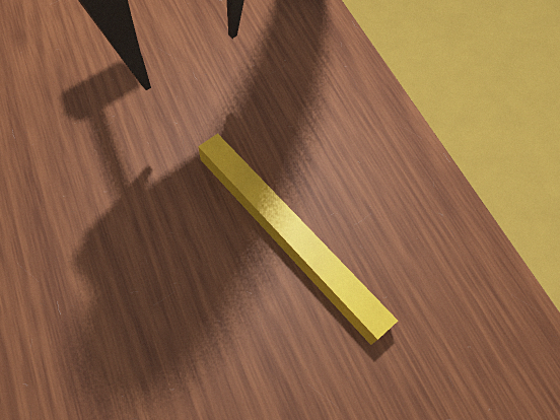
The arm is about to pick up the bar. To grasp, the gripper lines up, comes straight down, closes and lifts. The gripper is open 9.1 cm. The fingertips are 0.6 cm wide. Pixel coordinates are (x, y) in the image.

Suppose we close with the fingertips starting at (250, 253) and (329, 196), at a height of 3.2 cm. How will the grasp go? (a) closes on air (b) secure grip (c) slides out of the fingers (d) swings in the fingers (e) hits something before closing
a
